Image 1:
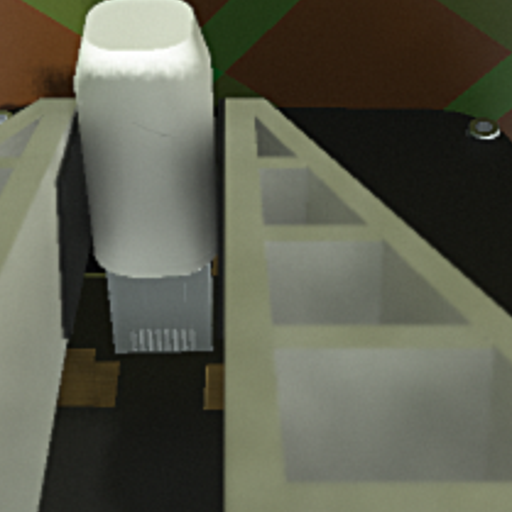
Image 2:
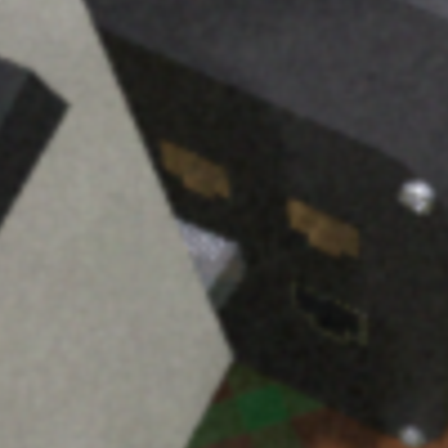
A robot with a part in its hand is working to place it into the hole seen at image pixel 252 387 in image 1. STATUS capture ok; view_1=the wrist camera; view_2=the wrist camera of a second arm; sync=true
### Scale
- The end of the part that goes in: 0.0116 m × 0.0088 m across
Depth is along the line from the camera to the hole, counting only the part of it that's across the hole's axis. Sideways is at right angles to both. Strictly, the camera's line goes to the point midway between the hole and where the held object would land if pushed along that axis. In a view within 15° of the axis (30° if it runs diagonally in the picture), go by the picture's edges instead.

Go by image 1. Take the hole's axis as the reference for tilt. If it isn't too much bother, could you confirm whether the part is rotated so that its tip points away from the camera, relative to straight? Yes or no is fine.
No

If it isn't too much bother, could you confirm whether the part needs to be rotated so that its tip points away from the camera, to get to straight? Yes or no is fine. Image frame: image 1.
Yes

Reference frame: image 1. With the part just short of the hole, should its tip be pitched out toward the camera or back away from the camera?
Back away from the camera

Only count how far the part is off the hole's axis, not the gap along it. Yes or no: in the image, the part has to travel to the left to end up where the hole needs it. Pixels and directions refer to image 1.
No

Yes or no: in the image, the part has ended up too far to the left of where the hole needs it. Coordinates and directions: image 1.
Yes

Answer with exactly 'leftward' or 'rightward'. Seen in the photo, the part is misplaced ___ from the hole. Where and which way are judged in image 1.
leftward
